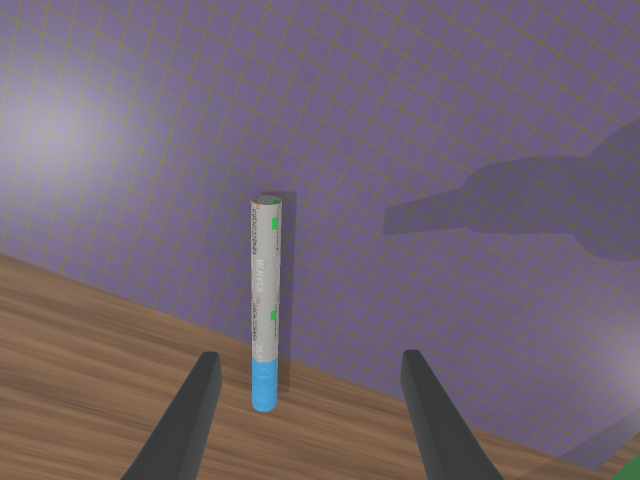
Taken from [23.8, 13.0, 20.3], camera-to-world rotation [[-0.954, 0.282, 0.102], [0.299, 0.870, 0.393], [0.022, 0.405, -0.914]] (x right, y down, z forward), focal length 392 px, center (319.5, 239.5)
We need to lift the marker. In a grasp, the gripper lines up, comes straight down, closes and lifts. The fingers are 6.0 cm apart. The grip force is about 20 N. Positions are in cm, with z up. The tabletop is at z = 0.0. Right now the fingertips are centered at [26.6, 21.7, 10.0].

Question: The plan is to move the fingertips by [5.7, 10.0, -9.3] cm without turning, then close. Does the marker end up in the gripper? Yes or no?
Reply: Yes

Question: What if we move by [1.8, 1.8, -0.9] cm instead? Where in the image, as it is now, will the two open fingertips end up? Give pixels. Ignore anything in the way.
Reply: [199, 398] and [359, 396]

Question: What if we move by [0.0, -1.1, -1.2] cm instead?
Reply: [215, 319] and [387, 318]

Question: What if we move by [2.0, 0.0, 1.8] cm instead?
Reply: [145, 428] and [349, 425]
